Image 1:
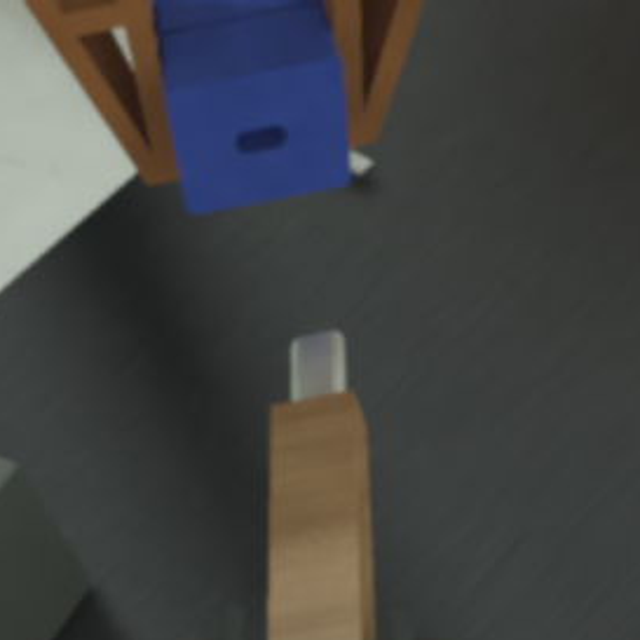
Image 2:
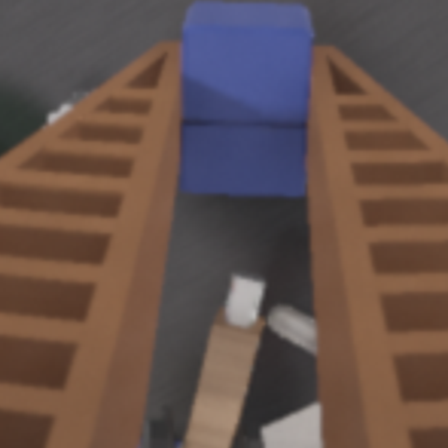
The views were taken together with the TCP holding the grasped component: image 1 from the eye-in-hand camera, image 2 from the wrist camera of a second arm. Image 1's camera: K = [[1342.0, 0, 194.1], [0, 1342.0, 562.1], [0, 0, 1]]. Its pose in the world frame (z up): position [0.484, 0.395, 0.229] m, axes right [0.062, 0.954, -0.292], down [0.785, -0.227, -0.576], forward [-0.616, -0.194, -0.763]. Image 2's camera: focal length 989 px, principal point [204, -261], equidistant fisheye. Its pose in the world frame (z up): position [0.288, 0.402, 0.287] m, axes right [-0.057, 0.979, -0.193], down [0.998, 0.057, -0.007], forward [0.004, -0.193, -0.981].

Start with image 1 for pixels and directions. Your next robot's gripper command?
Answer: Tilt the grasped component's back end 9° right and 3° to the near side, pivoting on its tip. Roll it 10° clockwise, as seen from its back end. Move the grasped component 1.3 mm left and 8.9 mm to the near side. Then slide it straight in.
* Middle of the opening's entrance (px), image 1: [261, 139]
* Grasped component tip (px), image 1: [318, 342]
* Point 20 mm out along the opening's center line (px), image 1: [285, 252]
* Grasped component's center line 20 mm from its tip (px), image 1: [320, 494]
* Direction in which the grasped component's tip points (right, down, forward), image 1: [0.04, -0.82, 0.57]
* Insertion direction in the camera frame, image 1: [-0.09, -0.77, 0.64]
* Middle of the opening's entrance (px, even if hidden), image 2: [242, 173]
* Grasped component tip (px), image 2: [249, 276]
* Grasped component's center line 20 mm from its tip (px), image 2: [229, 361]
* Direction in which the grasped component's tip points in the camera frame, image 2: [0.17, -0.98, -0.05]
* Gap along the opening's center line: 24.3 mm
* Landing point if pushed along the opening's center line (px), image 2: [254, 152]
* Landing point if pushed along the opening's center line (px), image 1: [286, 202]
